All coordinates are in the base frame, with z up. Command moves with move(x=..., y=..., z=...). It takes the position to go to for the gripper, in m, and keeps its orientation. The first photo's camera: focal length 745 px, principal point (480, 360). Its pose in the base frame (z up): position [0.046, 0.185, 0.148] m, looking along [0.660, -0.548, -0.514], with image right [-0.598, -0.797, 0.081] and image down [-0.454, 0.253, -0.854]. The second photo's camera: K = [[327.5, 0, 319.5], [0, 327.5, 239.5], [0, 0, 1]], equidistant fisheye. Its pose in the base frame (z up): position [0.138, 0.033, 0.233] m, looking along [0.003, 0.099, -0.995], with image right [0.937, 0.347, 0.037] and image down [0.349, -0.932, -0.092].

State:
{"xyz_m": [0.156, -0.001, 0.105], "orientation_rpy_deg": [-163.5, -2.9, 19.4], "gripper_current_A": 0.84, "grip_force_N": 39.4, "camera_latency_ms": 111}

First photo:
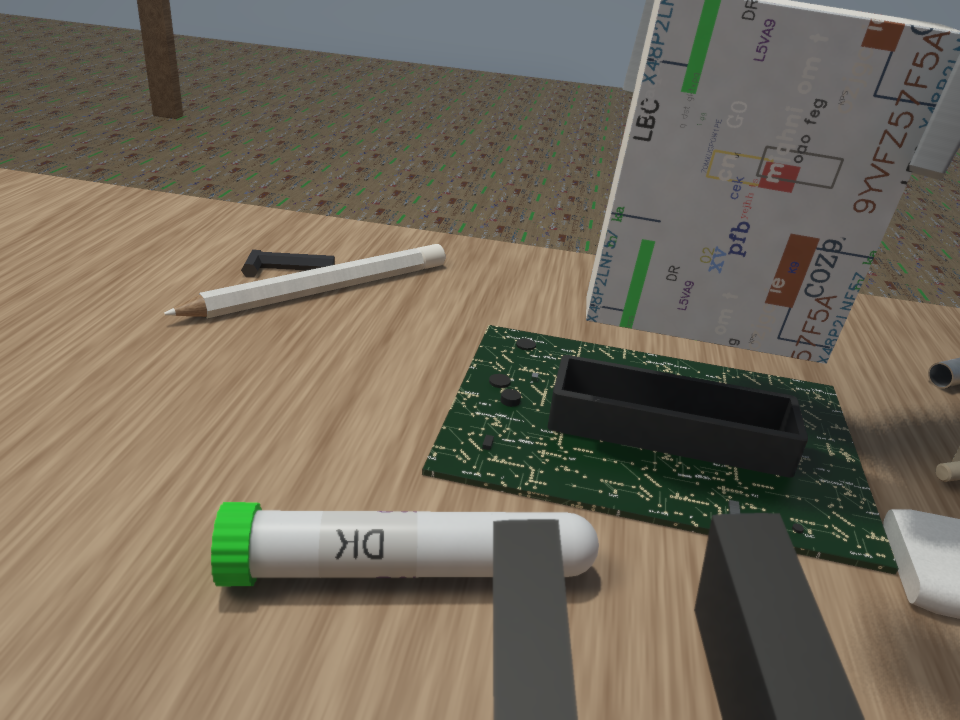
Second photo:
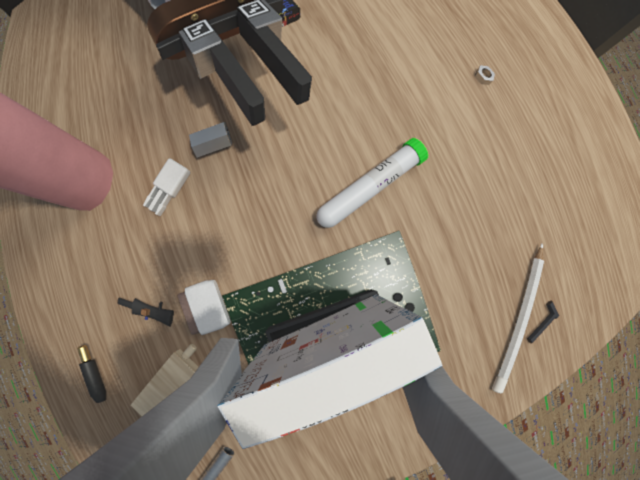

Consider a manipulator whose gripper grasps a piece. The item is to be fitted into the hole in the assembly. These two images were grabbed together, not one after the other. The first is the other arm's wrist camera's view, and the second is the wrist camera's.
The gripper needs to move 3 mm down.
move(x=0.156, y=-0.001, z=0.102)

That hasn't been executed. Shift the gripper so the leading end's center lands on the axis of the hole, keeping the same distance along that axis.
move(x=0.159, y=-0.002, z=0.105)
